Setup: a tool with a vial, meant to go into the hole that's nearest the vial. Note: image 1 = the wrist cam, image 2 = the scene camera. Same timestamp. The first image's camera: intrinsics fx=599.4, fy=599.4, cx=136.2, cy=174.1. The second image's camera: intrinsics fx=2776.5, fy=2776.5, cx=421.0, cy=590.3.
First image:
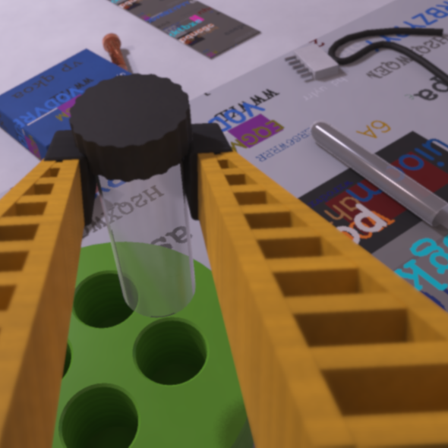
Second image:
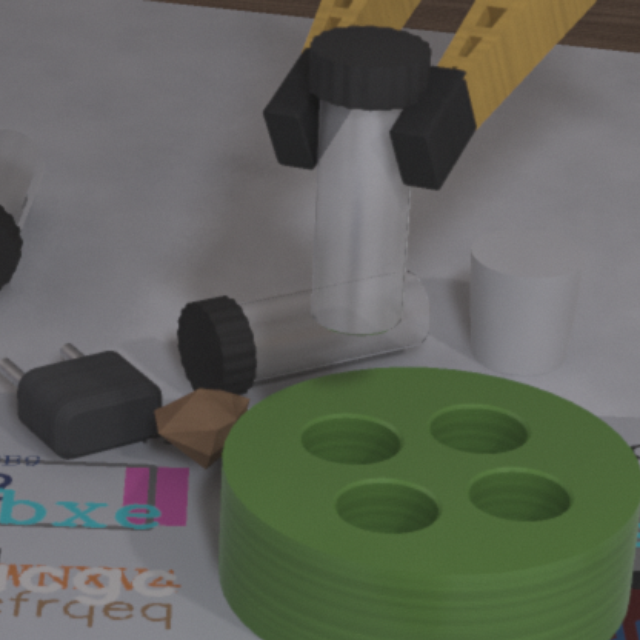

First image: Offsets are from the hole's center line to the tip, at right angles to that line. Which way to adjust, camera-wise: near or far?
Near.

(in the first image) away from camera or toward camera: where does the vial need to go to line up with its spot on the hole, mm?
toward camera, 1.0 mm

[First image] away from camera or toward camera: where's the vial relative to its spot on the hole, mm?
away from camera, 1.0 mm
